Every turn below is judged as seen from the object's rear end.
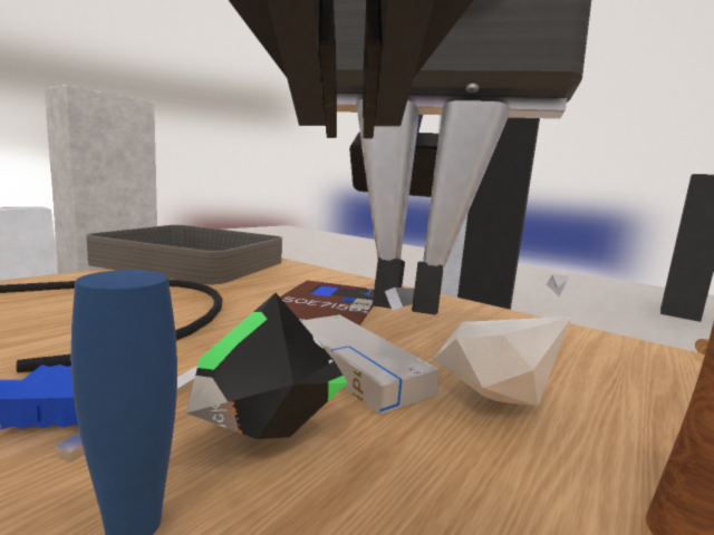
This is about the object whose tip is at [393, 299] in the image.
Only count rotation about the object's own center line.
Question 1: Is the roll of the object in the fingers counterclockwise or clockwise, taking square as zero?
Clockwise
